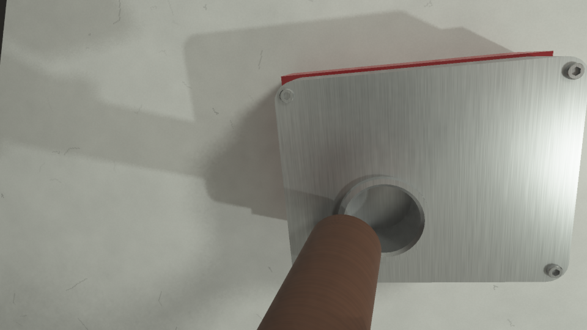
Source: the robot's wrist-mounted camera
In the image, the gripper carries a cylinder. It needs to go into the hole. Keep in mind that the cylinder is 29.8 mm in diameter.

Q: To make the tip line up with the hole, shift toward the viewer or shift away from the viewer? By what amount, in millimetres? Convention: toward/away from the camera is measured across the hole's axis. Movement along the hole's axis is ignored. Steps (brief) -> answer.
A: Tip at (344, 247), hole at (383, 221)
Gap along the axis ≈ 8.4 mm
Pushed straight in, it lands at (344, 238)
Its miss has a component of 14.2 px away from the viewer
Scale that way ≈ 2.16 px/mm
Offset = 14.2 / 2.16 = 6.6 mm
Answer: 6.6 mm toward

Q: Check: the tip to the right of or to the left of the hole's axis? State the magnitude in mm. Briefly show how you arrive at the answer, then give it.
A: Tip at (344, 247), hole at (383, 221)
Gap along the axis ≈ 8.4 mm
Pushed straight in, it lands at (344, 238)
Its miss has a component of 40.6 px to the left
Scale that way ≈ 2.39 px/mm
Offset = 40.6 / 2.39 = 17.0 mm
Answer: 17.0 mm left

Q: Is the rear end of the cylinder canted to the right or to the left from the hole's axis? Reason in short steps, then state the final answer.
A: Tip at (344, 247)
30 mm back along its center line: (329, 290)
If it were straight, that would be at (343, 291)
The difference has a component of 13.9 px to the left
At about 3.0 px/mm, that's 13.9 / 3.0 = 4.6 mm
Its rear end leans asin(4.6 / 30) = 9° that way, so its tip points to the right
Answer: left
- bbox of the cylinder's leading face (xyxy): [309, 214, 381, 279]
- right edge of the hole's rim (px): (421, 219)
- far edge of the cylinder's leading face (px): (347, 280)
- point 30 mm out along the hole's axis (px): (391, 258)
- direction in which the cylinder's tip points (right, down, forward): [0.29, -0.27, 0.92]
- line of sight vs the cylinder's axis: 30 degrees
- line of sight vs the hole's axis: 25 degrees
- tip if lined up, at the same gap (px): (385, 230)
